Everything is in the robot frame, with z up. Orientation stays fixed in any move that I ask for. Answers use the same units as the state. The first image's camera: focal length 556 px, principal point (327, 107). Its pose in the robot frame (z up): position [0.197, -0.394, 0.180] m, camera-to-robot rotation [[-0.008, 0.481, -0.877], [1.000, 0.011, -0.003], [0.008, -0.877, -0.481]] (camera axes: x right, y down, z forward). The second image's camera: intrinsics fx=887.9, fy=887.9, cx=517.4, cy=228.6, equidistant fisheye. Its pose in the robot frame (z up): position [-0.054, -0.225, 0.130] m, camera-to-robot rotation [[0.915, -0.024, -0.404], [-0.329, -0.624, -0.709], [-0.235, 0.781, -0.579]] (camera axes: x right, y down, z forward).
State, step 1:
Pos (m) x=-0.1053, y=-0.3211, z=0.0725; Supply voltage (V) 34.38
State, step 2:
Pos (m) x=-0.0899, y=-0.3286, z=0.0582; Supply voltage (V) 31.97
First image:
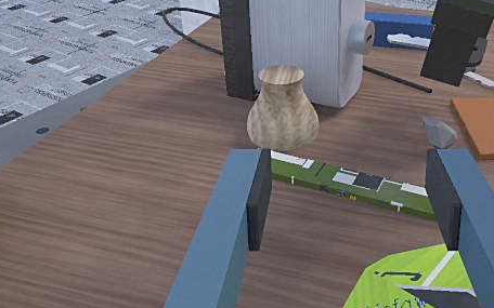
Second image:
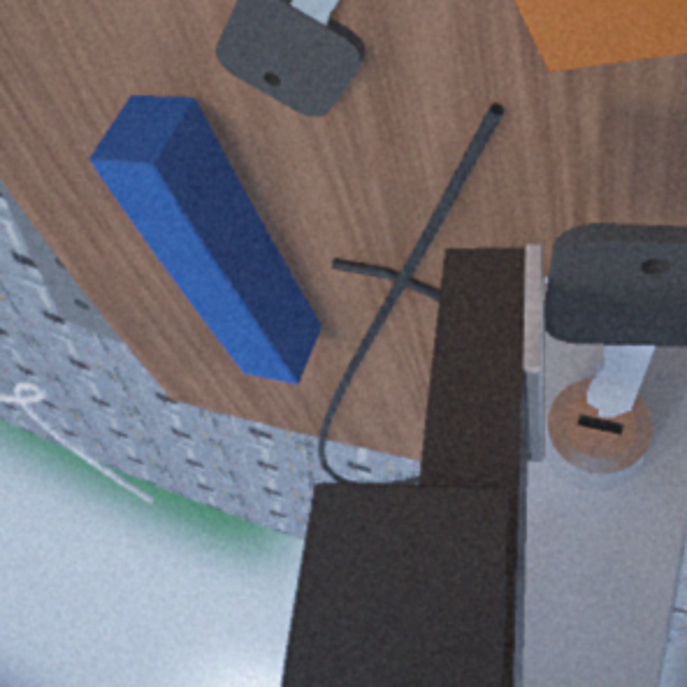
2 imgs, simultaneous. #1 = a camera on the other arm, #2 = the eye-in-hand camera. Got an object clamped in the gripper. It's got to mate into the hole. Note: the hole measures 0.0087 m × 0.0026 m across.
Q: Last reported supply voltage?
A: 31.97 V
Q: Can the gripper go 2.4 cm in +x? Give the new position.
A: x=-0.0659, y=-0.3286, z=0.0582
